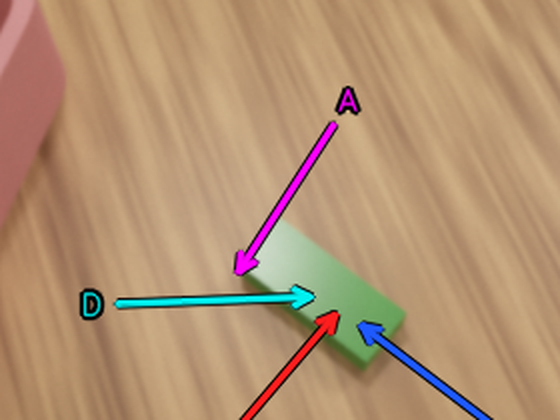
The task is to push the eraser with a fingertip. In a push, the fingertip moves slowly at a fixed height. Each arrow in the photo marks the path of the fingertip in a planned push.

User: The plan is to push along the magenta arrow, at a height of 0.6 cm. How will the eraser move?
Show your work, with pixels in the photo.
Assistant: The push goes from [333, 125] to [238, 271].
In the photo, it goes mostly down.
The center of mass is at [321, 293].
The push's line passes left of the center of mass.
Pushing down, left of the center of mass, turns it counterclockwise.
Answer: It slides, and turns counterclockwise by about 40° (seen from above).
